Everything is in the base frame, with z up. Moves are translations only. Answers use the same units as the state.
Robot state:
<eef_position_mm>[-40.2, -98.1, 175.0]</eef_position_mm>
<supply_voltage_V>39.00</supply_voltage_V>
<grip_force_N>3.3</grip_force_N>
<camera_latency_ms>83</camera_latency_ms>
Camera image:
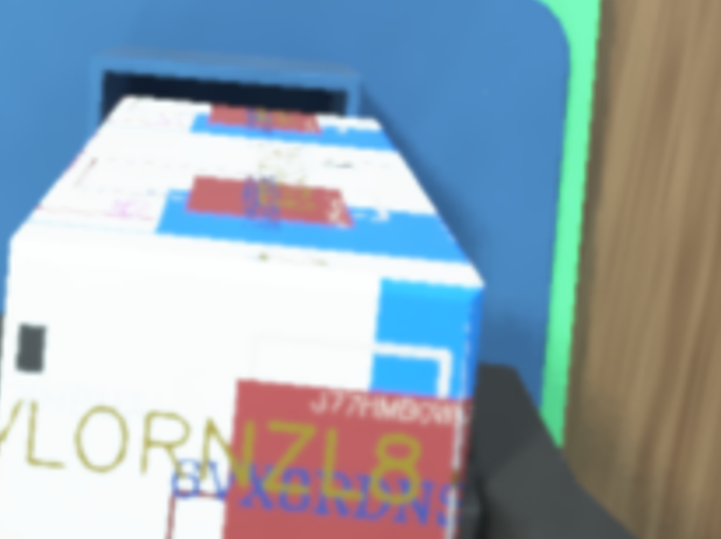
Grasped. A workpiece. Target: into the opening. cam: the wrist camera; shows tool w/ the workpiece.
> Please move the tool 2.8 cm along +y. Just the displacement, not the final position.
[0.0, 28.0, 0.0]
